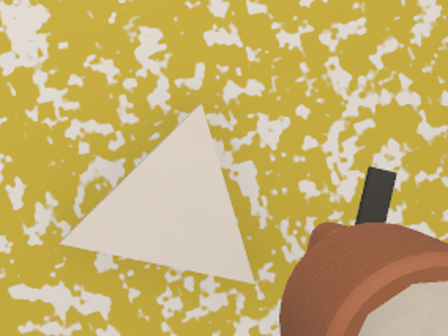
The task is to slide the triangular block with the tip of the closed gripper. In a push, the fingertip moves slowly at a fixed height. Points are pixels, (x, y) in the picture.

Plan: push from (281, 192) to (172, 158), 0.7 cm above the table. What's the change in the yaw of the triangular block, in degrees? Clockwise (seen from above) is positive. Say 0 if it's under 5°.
-31
